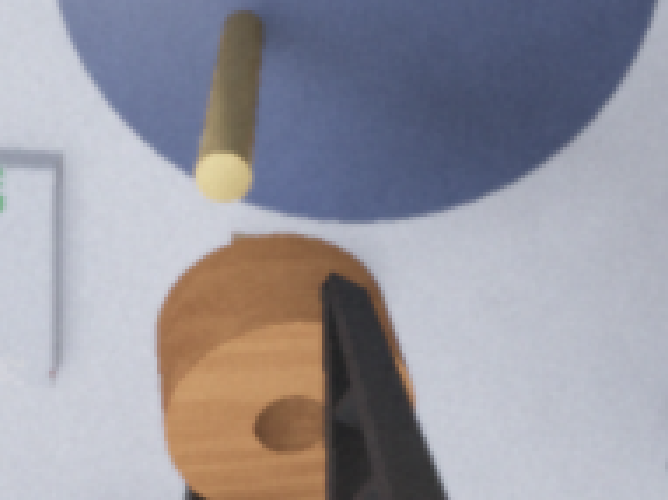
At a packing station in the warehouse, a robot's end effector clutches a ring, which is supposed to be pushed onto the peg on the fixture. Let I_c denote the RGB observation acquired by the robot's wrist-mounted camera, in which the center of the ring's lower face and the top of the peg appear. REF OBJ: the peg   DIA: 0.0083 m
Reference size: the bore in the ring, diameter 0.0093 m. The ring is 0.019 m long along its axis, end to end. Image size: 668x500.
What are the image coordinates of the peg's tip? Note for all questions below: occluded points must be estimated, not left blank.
(223, 178)

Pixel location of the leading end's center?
(271, 329)

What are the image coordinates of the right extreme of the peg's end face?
(251, 180)

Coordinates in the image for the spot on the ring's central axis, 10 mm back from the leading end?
(281, 377)

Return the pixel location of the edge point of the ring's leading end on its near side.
(283, 231)

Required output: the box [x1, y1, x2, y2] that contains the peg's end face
[195, 152, 251, 203]

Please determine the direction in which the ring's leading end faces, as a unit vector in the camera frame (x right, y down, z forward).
[-0.13, -0.66, 0.74]

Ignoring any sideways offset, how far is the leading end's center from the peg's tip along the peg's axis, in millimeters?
28 mm

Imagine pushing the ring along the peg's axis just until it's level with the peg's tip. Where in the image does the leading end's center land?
(276, 231)

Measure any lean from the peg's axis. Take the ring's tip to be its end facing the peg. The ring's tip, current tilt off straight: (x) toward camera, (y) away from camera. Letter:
x

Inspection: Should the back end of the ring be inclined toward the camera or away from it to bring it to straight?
The back end should be inclined 5° toward the camera.

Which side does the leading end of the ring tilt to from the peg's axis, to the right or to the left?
Left

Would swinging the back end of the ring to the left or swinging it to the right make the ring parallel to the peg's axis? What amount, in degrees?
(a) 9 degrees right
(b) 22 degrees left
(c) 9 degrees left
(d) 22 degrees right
c

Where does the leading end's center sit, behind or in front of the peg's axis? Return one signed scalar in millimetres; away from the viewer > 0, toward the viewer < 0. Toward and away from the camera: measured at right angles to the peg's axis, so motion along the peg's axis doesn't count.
8
